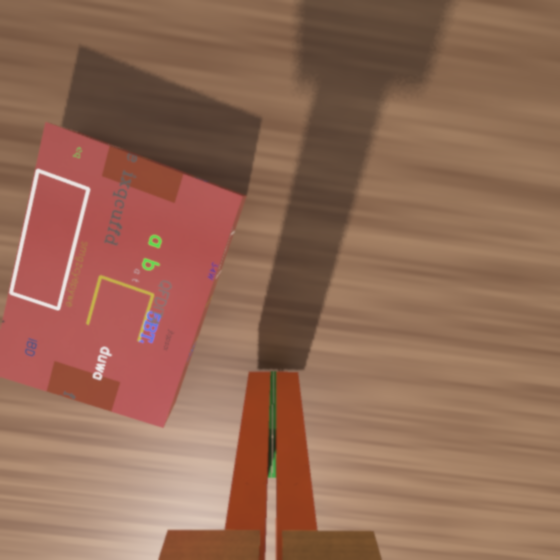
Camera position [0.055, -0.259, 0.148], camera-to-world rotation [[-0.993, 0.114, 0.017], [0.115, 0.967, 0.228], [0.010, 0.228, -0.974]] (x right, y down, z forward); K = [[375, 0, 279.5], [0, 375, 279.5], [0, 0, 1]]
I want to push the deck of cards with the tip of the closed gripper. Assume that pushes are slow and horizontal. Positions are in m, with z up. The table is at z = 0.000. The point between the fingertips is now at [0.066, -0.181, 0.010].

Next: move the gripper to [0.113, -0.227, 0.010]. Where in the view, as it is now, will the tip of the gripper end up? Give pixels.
[136, 296]

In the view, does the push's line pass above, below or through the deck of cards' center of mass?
Through it

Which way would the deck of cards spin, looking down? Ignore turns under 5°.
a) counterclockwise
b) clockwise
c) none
c
